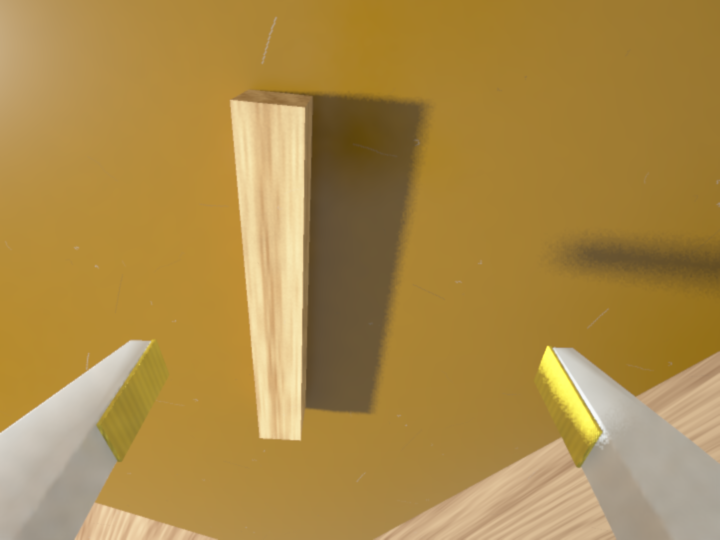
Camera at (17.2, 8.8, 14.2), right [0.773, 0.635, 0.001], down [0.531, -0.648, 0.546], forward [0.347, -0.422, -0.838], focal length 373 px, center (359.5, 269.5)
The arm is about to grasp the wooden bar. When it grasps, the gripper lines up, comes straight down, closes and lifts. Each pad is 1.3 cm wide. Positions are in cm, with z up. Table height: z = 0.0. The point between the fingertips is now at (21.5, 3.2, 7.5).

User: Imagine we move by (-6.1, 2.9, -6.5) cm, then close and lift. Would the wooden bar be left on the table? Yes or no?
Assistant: Yes
